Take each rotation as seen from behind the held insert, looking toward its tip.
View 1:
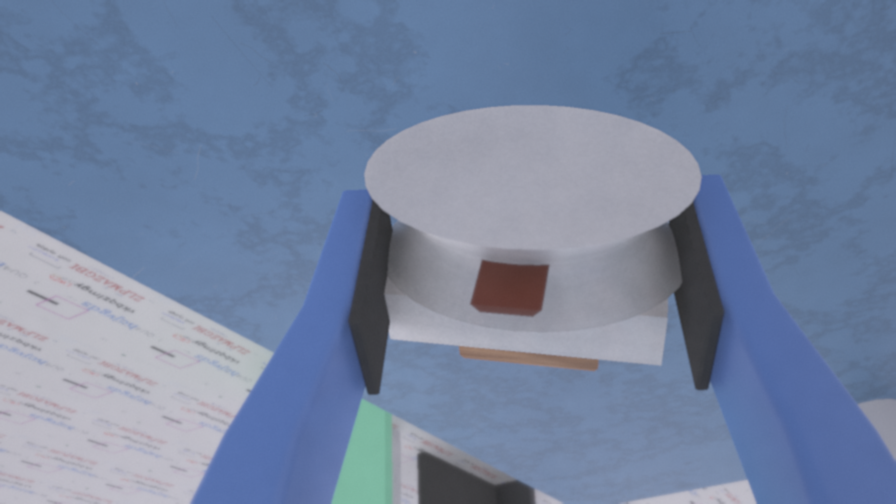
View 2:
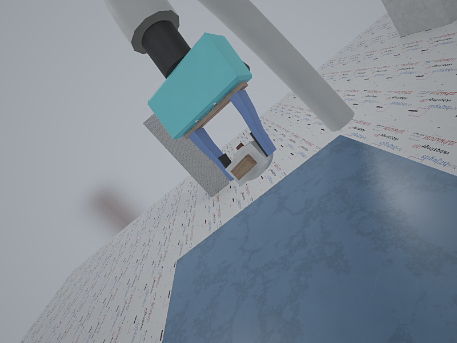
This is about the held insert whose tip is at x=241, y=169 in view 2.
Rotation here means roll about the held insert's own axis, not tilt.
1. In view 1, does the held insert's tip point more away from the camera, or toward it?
Away

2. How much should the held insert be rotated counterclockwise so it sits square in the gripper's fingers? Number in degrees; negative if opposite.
+9

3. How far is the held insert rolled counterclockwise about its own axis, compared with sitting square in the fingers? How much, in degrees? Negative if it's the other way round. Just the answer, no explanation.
-9
